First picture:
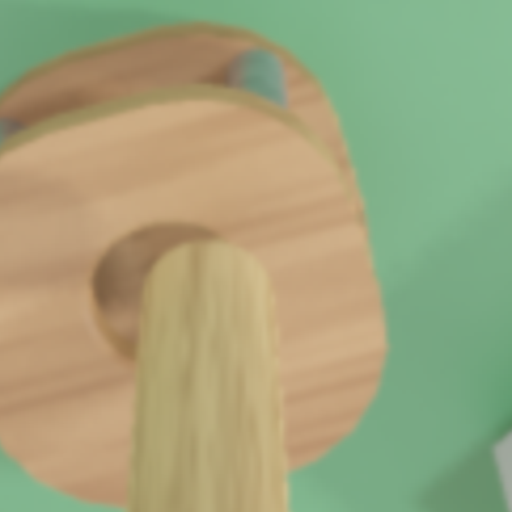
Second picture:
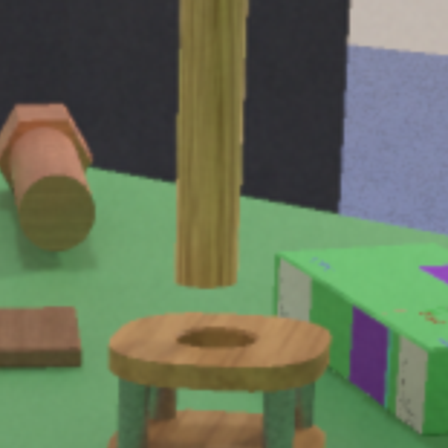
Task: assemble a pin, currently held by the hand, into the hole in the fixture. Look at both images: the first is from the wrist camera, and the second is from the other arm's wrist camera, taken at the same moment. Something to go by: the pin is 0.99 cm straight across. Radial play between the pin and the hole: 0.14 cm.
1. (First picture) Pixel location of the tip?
(208, 301)
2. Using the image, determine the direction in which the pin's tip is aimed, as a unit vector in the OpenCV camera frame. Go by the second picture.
[0.02, 0.92, 0.38]
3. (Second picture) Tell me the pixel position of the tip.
(205, 281)
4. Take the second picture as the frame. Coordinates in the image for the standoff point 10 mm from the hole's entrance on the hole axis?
(217, 275)
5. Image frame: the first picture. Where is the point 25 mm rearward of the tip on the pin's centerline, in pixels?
(207, 468)
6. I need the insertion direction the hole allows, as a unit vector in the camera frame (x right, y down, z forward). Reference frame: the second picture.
[0.02, 0.92, 0.38]
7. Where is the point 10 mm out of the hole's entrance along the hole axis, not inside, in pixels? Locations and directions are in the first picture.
(165, 357)
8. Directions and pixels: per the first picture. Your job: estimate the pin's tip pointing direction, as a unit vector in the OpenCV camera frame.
[0.00, -0.28, 0.96]
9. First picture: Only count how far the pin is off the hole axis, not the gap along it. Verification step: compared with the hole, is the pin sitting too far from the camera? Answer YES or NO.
NO
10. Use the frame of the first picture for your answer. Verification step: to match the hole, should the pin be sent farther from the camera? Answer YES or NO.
YES
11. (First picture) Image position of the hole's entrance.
(168, 300)
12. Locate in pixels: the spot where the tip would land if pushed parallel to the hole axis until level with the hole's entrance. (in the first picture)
(208, 258)
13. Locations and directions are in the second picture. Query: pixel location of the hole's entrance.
(216, 337)
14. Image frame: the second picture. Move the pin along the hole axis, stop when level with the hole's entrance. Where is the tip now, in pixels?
(204, 330)
